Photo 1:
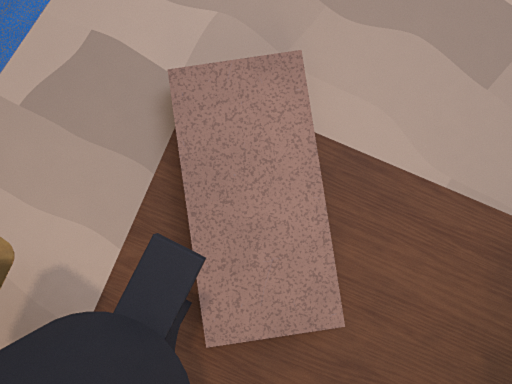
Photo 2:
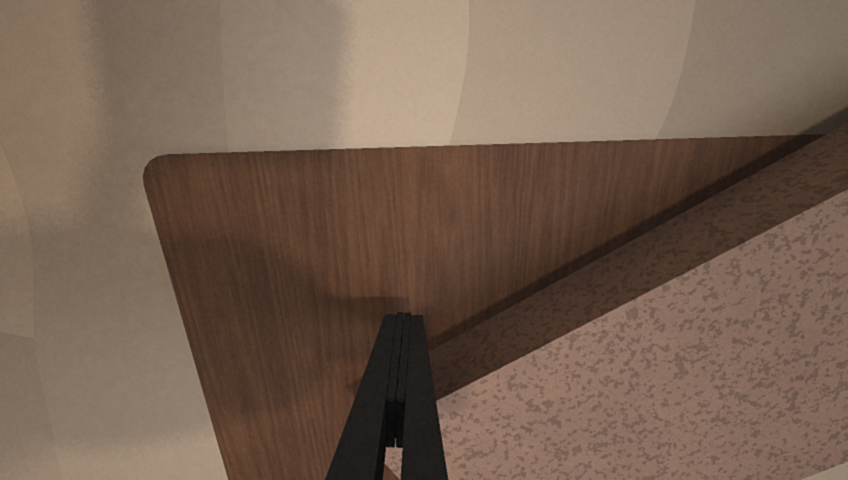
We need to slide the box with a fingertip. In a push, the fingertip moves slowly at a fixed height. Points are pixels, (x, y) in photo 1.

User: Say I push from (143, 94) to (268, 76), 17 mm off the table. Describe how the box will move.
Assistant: It slides, and turns clockwise by about 30° (seen from above).
